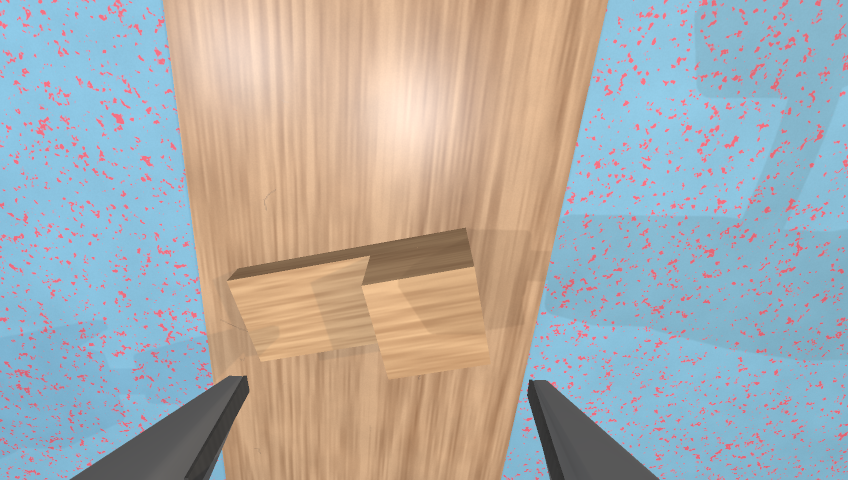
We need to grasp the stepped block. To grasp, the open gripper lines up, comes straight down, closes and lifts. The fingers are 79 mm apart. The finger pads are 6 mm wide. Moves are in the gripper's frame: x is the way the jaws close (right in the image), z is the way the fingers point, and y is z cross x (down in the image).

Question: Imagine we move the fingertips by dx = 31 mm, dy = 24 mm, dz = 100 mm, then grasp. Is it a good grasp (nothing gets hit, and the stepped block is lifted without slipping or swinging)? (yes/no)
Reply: no

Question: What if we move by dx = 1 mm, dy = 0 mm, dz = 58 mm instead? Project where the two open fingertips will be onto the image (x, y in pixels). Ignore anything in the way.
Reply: (305, 283) and (499, 286)

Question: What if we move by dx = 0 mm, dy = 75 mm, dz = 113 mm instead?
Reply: (340, 349) and (473, 351)

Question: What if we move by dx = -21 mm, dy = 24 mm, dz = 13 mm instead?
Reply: (212, 410) and (449, 413)

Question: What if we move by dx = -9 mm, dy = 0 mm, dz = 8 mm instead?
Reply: (228, 364) and (492, 368)

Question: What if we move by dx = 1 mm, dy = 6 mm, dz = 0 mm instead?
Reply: (254, 398) and (529, 402)

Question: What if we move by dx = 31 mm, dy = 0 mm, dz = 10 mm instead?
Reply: (363, 361) and (623, 364)

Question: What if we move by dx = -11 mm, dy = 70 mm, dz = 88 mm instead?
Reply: (311, 371) and (459, 373)
